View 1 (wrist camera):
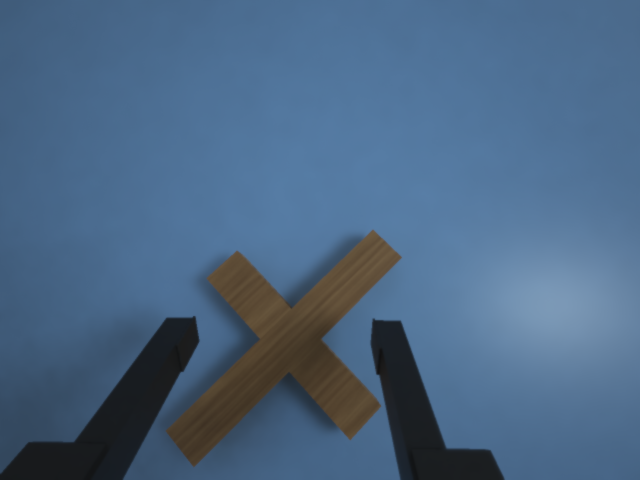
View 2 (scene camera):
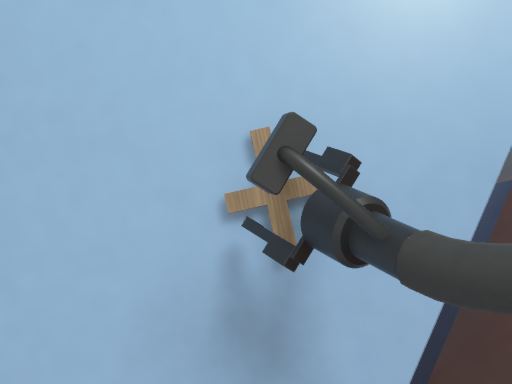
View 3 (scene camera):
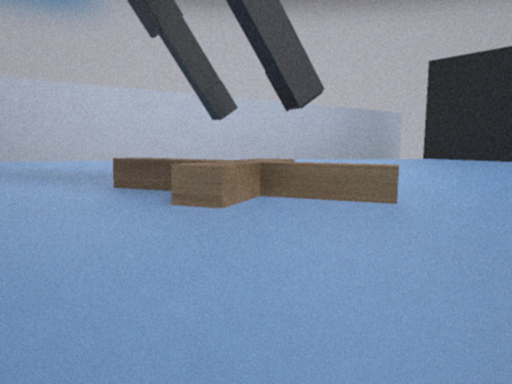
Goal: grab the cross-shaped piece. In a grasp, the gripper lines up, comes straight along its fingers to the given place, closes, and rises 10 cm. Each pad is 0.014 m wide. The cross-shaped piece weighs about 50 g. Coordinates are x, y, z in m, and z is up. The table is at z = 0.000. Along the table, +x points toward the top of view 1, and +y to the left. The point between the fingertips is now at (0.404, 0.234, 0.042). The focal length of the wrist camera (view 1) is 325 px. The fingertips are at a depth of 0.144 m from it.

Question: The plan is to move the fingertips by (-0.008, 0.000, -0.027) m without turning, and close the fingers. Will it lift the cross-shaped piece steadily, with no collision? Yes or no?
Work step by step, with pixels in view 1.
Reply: Open fingertips: (216, 341) and (364, 343)
Their height above the table: 0.015 m
Way in: clear.
The fingers overlap it by 0.006 m from their tips.
They meet a corner or a slope.
That's too steep for friction to hold.
Answer: No

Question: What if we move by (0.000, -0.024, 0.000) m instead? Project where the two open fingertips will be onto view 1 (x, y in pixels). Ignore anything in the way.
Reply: (251, 328) and (425, 331)

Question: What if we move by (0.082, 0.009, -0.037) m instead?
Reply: (216, 186) and (342, 187)
